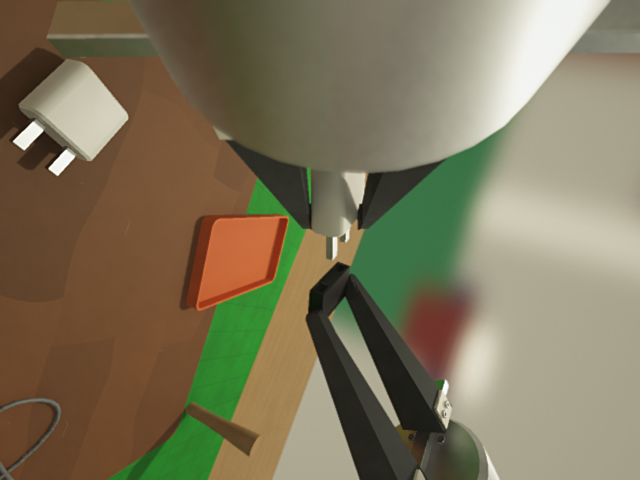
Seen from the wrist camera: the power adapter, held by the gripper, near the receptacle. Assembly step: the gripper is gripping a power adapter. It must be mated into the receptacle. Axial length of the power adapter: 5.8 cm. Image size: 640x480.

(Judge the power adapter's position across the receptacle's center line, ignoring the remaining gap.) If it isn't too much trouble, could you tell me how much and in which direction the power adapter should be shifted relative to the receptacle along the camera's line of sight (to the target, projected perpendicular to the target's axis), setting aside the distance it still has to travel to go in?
19.8 mm toward the camera
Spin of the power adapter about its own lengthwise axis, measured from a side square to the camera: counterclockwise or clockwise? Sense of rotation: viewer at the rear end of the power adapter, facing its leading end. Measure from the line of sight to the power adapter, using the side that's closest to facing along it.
Clockwise
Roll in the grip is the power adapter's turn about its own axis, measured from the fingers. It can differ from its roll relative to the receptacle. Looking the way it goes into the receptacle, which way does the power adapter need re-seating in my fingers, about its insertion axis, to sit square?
Counterclockwise
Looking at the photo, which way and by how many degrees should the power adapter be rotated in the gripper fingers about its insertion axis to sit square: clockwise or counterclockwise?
counterclockwise, 22.1°
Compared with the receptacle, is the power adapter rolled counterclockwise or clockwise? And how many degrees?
Counterclockwise, 6.3 degrees
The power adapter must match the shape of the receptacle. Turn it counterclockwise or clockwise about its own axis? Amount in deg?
Clockwise, 6.3 degrees
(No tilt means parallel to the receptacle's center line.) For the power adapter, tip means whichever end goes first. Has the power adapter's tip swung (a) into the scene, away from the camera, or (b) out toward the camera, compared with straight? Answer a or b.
b
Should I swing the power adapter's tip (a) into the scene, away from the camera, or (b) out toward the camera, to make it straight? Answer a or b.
a
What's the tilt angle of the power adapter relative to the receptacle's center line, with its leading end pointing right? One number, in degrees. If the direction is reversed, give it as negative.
4.9
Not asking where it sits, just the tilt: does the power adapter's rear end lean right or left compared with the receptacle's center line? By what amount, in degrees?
Left, 4.9 degrees
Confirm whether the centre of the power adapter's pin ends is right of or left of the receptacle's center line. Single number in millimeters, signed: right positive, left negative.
2.1
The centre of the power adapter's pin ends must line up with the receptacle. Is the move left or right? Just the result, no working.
Left
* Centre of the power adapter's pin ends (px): (338, 248)
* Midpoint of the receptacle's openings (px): (331, 276)
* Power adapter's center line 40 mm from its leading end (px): (339, 183)
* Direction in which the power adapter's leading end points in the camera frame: [0.01, 0.88, 0.47]
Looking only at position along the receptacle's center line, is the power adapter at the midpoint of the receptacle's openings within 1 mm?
No
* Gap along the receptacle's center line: 6.7 mm
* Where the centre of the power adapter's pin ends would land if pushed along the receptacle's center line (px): (336, 257)
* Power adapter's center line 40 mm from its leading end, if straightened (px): (345, 184)
